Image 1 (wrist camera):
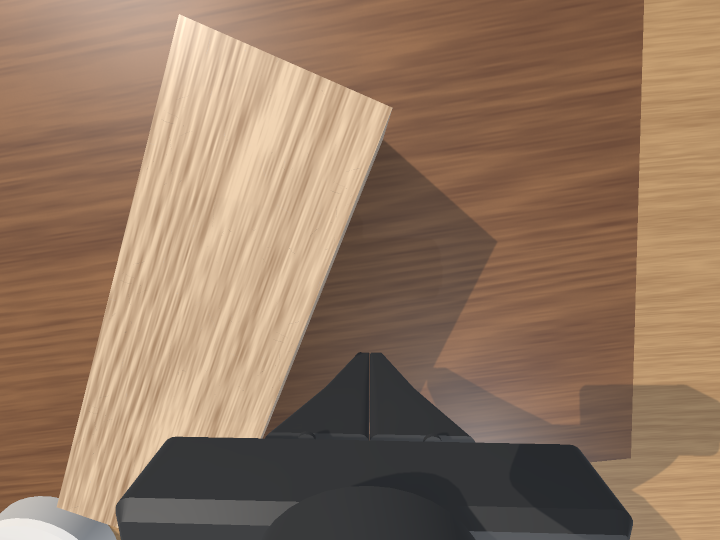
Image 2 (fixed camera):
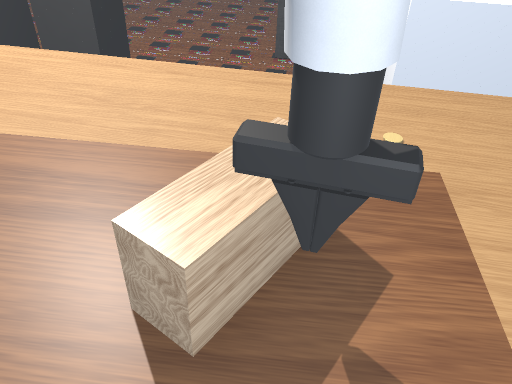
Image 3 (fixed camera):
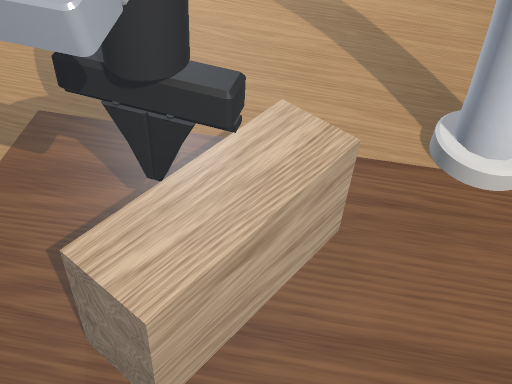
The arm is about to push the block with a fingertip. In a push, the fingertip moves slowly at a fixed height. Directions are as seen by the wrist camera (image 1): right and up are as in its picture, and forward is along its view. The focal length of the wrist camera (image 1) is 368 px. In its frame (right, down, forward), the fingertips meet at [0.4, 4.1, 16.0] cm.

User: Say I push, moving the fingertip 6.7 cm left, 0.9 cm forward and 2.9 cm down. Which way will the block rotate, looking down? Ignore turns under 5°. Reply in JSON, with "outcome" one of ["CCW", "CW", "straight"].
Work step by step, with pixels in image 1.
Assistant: The push goes from [369, 365] to [225, 422].
In image 1, it goes mostly left.
The center of mass is at [242, 297]. Projected to the push's height, it's at [232, 307].
The push's line passes below the center of mass.
Pushing left, below the center of mass, turns it clockwise.
Answer: {"outcome": "CW"}

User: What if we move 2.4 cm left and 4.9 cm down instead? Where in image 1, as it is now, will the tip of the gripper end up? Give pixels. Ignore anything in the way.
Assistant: [314, 477]

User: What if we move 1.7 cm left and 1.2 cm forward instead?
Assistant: [332, 358]
